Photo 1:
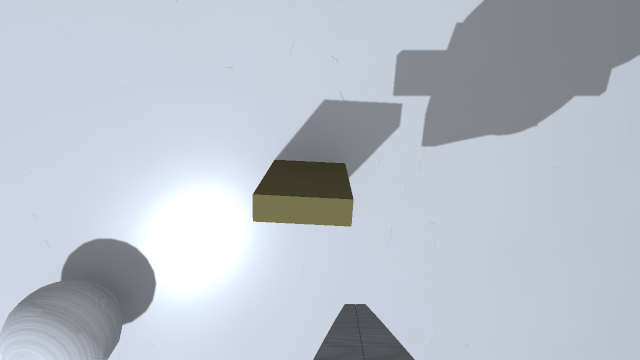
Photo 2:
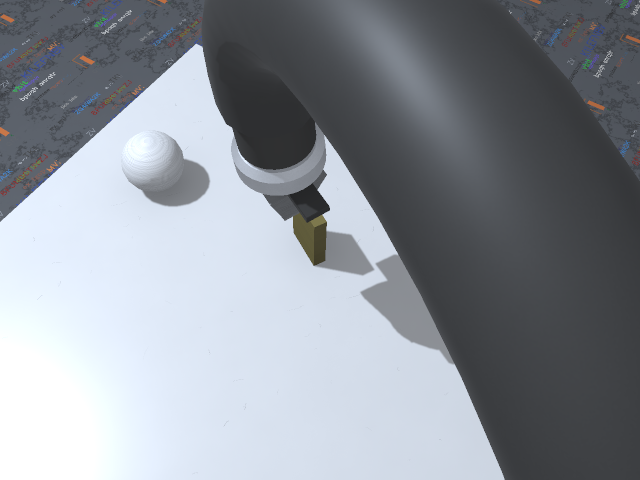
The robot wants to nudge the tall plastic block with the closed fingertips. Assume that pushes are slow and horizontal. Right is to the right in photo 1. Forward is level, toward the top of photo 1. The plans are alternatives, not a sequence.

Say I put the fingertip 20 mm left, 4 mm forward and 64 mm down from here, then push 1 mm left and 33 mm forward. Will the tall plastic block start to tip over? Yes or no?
Yes

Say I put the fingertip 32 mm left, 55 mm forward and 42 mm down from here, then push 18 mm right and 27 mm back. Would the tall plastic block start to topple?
Yes

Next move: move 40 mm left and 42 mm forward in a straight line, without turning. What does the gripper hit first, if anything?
Nothing
